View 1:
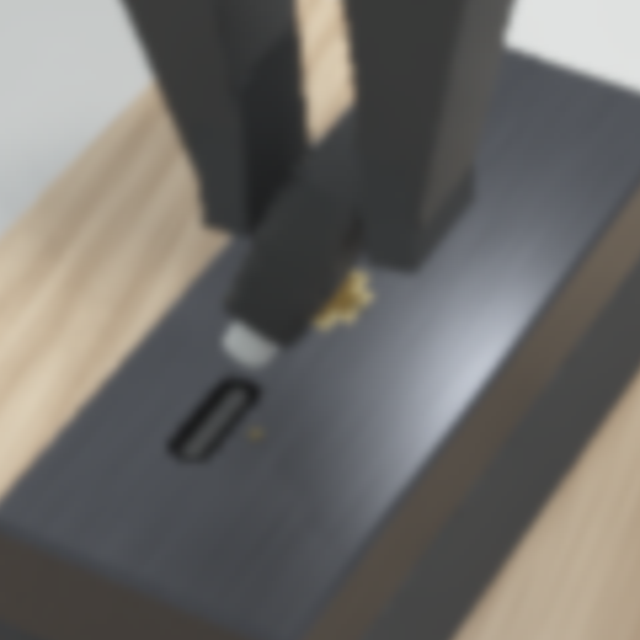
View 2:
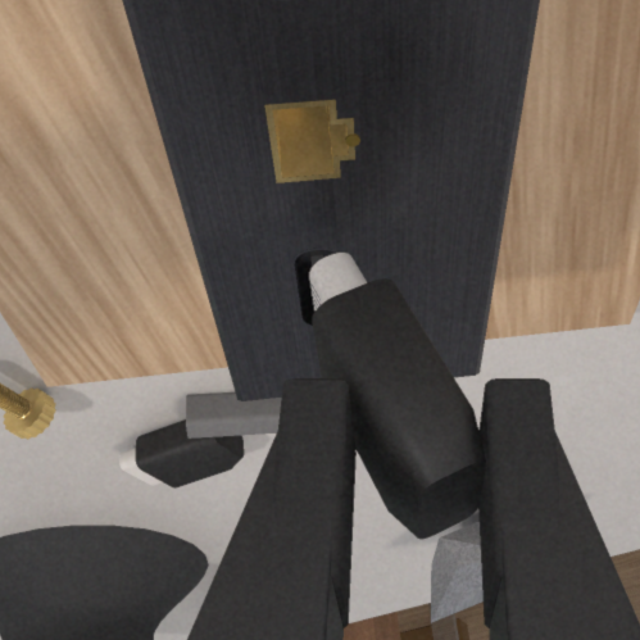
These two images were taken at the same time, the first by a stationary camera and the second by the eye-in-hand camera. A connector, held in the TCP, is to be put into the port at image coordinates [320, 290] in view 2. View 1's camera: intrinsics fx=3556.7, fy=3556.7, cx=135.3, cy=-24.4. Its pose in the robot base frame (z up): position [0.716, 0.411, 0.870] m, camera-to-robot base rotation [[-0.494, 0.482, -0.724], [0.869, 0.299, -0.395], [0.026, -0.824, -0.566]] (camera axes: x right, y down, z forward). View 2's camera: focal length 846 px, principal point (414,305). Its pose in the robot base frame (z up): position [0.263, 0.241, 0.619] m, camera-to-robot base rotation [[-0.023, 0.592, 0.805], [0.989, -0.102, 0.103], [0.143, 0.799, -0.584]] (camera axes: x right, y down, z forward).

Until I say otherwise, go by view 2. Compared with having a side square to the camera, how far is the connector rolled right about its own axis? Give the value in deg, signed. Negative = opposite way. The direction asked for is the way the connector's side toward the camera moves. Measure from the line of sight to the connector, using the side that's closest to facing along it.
+13
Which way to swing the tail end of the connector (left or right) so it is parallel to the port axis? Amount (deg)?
left, 19 deg
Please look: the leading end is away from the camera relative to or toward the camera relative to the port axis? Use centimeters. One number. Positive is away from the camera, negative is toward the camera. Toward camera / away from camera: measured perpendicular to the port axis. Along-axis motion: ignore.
-1.2
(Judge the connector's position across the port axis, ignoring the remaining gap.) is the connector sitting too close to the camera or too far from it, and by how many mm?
too close to the camera, 12 mm
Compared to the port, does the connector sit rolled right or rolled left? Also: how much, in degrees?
left, 1 deg
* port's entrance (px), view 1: (215,419)
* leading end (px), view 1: (269,319)
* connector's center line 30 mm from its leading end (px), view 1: (342,185)
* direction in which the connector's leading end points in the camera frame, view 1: [-0.30, 0.68, 0.67]
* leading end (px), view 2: (334,296)
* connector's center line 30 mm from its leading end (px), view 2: (428,463)
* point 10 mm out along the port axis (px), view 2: (325,339)
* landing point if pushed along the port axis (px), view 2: (328,242)
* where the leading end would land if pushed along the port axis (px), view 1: (266,376)
